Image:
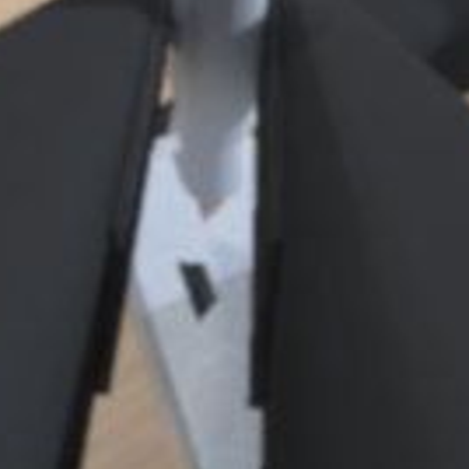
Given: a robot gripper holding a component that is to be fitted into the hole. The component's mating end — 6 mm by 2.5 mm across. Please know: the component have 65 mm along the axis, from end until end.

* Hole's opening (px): [199, 286]
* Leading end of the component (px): [205, 190]
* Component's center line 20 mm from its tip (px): [211, 102]
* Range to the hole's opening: 14.4 cm
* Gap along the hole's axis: 10.9 mm
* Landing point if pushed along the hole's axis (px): [201, 227]
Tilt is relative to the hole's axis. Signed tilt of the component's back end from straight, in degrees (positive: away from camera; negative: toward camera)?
+1.9°
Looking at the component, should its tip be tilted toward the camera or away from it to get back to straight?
away
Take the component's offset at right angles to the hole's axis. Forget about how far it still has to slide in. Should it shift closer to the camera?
Yes
